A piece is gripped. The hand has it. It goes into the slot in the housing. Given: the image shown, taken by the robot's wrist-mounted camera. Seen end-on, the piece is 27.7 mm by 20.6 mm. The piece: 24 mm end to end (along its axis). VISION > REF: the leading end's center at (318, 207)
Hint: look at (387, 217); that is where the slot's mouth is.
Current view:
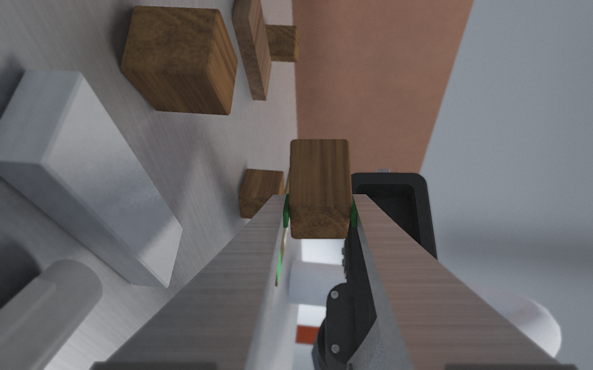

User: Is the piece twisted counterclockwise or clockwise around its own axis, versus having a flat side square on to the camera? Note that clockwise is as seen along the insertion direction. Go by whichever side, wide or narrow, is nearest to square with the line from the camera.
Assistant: Counterclockwise
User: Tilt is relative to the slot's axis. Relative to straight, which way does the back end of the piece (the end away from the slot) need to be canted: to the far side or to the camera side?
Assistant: Camera side
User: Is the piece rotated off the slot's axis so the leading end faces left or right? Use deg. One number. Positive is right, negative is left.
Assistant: 0
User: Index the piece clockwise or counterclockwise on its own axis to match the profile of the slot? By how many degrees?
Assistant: 1° clockwise
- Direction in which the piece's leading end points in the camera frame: [0.02, 0.55, 0.83]
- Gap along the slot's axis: 0.50 cm
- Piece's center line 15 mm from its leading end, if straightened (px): (318, 186)
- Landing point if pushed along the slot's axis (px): (318, 213)
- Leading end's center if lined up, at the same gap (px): (389, 211)
